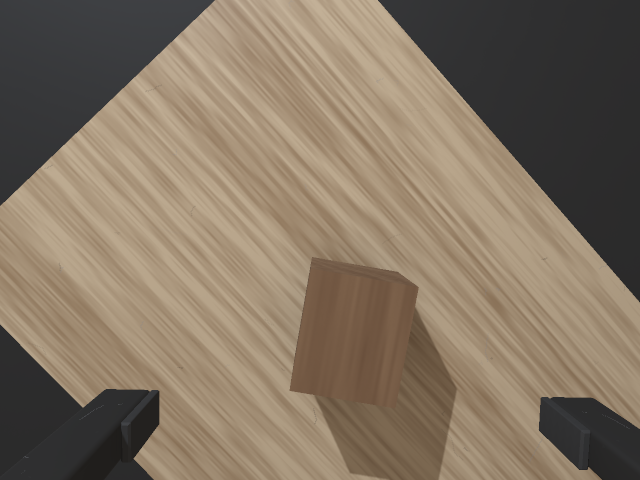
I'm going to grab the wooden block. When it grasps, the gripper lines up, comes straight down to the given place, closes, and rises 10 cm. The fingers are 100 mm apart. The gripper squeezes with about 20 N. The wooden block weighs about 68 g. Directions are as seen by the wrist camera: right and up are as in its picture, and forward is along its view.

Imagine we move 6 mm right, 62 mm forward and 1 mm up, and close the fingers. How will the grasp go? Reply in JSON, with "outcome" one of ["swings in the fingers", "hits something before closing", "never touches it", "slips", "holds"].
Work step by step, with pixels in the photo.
Open fingertips: (233, 341) and (472, 346)
Their height above the table: 49 mm
Way in: clear.
Between the pads: nothing. They close 5 mm short of it.
Answer: {"outcome": "never touches it"}

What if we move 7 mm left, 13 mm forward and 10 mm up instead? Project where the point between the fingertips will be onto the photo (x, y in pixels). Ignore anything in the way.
(322, 356)
